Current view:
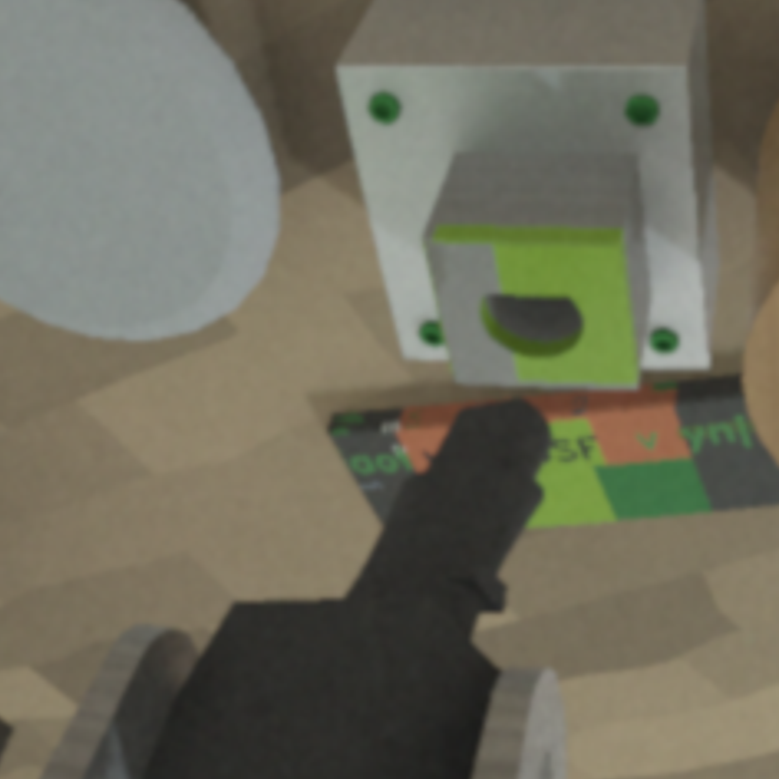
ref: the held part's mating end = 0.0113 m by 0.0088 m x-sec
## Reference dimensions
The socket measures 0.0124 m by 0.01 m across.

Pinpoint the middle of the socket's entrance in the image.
[531, 319]
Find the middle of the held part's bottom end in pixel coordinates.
[507, 421]
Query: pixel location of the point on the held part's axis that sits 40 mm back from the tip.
[351, 717]
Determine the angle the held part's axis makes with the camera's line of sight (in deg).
55 deg
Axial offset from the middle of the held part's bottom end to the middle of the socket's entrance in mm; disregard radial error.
13 mm
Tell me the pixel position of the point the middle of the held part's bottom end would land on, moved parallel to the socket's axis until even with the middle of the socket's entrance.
[527, 342]
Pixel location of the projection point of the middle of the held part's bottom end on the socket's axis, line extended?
[511, 398]
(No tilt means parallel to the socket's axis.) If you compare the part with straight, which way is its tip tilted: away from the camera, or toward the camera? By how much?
Toward the camera, 6 degrees
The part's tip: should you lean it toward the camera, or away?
away
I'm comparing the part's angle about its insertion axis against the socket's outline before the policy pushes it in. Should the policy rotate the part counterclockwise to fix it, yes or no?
No.
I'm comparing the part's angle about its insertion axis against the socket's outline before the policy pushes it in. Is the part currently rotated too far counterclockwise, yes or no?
Yes.
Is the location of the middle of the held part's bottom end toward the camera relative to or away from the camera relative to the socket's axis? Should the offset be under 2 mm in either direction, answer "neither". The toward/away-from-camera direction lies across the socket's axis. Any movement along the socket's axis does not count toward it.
away
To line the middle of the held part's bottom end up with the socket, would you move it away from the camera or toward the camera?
toward
